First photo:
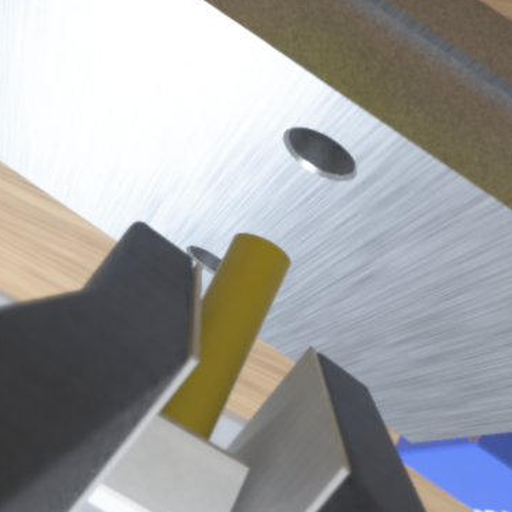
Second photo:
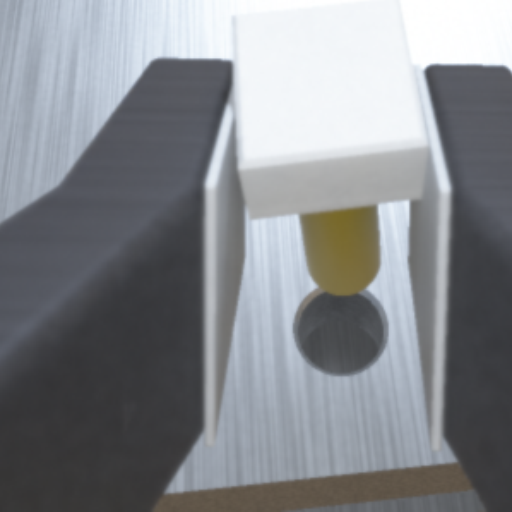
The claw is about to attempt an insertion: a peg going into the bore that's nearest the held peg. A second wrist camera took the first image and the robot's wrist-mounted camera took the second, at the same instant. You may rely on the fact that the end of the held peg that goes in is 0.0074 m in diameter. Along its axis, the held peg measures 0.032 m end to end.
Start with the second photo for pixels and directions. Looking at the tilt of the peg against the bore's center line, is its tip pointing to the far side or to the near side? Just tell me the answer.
far side
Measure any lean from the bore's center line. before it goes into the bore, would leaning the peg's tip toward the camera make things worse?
no
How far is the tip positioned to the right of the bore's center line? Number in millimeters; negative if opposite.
0.0
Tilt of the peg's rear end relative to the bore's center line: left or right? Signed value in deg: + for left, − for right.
+4
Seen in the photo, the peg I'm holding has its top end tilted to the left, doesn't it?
Yes
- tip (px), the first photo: (261, 251)
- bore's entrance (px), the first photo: (319, 154)
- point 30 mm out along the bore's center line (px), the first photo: (193, 362)
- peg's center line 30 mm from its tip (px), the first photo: (139, 501)
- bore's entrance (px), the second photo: (340, 327)
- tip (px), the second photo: (343, 258)
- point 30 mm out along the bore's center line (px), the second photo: (347, 167)
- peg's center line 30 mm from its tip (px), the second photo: (325, 85)
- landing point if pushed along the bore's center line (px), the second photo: (340, 331)
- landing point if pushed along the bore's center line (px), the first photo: (320, 153)
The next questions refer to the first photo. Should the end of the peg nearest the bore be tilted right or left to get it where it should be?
right
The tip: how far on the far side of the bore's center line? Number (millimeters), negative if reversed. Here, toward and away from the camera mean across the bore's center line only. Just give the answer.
-0.4
